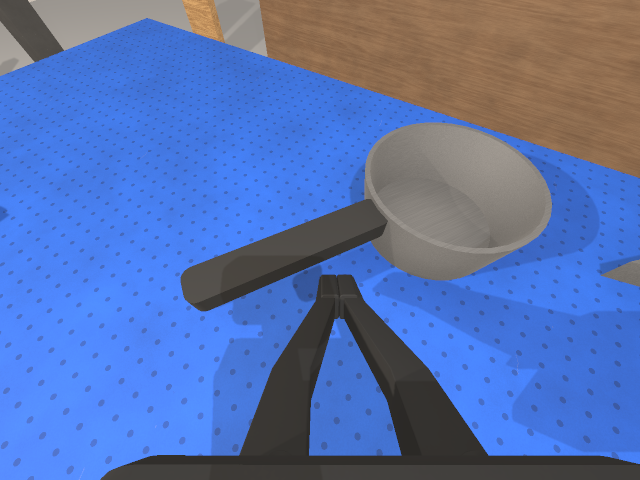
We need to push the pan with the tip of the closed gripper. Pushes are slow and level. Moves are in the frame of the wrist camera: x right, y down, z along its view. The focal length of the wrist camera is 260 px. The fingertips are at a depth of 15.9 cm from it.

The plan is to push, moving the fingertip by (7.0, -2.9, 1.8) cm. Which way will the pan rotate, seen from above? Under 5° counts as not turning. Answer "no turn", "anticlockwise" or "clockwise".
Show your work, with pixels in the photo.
The push goes from (336, 284) to (436, 237).
In the photo, it goes mostly right.
The center of mass is at (425, 211). Projected to the push's height, it's at (428, 205).
The push's line passes below the center of mass.
Pushing right, below the center of mass, turns it counterclockwise.
Answer: anticlockwise
